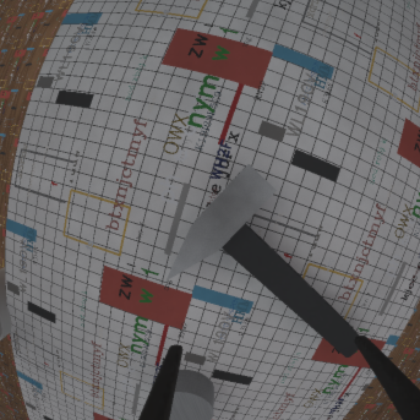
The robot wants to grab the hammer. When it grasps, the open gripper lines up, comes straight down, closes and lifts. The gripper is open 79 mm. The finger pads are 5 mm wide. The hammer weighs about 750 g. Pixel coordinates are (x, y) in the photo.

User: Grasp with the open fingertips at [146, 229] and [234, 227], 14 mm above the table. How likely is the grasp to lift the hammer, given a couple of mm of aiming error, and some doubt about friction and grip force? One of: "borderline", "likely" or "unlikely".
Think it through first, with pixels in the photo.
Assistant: Way in: a finger hits the hammer at [235, 230].
Answer: unlikely
